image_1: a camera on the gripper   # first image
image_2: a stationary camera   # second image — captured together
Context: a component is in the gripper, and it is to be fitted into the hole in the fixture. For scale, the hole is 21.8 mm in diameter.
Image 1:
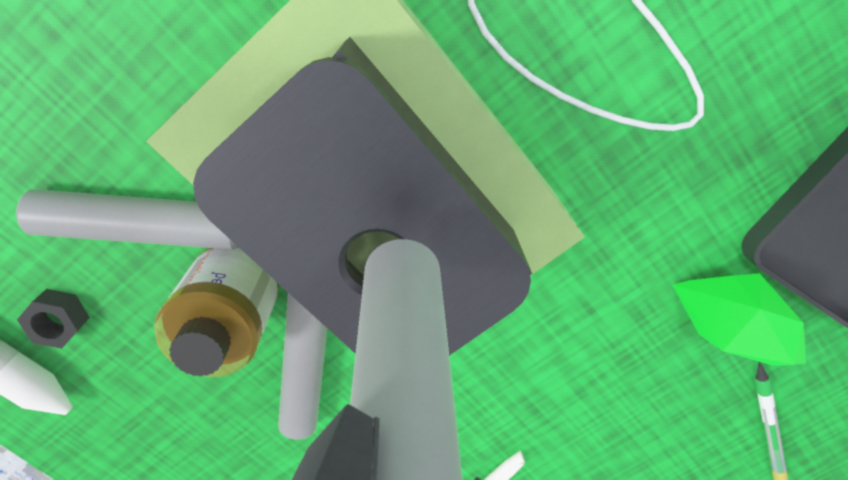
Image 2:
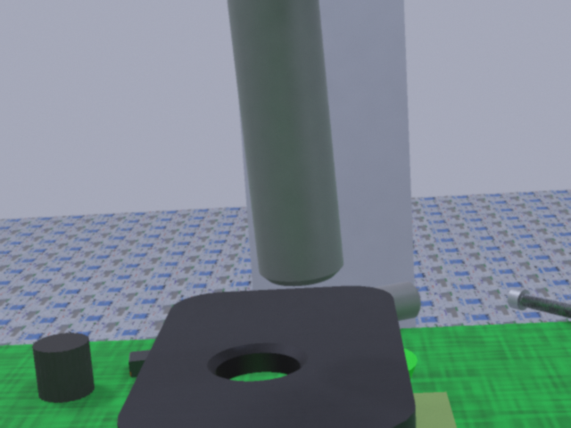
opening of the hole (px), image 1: (377, 264)
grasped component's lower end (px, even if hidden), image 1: (402, 268)
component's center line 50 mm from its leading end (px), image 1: (402, 390)
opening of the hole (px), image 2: (257, 361)
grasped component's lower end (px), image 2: (301, 274)
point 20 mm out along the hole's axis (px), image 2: (251, 286)
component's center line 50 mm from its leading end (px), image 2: (281, 76)
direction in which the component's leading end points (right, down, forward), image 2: [0.11, 0.96, 0.26]
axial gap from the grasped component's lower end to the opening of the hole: 22 mm
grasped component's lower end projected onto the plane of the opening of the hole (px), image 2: (307, 355)
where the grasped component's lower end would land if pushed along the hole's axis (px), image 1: (402, 237)

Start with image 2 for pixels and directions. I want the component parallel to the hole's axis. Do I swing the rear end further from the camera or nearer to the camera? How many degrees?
further, 2°

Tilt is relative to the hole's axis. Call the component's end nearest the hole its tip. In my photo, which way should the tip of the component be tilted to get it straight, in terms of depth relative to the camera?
Toward the camera

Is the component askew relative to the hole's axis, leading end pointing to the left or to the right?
right

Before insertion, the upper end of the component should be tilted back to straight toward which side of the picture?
Right

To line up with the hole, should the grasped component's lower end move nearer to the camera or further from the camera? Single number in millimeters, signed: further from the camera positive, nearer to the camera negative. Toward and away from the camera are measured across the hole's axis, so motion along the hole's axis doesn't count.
-1

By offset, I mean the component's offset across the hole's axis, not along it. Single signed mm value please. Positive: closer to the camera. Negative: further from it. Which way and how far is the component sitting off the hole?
-1

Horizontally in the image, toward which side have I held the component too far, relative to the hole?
The right.
